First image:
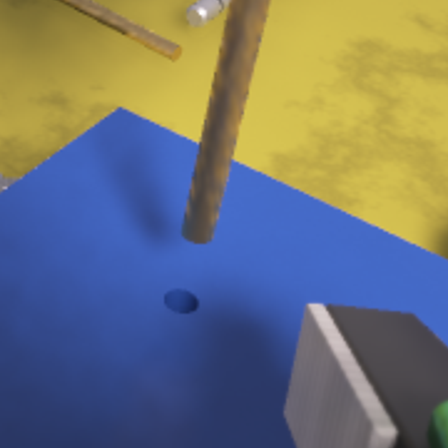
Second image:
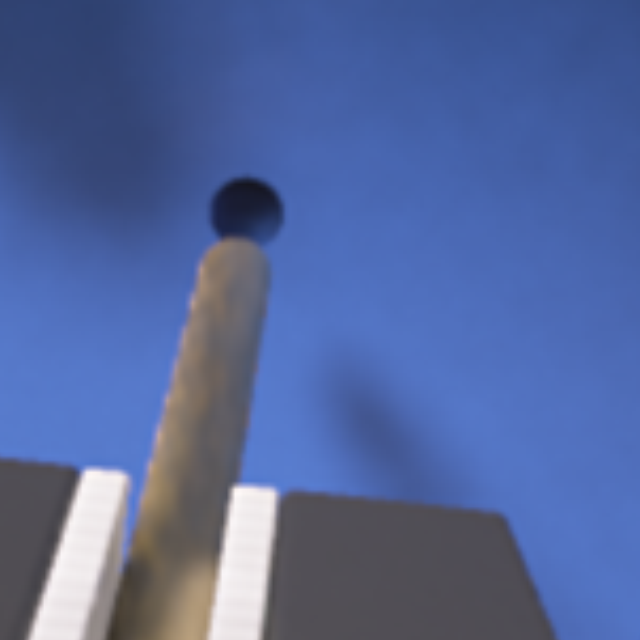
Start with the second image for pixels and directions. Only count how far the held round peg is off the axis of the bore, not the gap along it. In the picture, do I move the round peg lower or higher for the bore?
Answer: Move it higher in the picture.
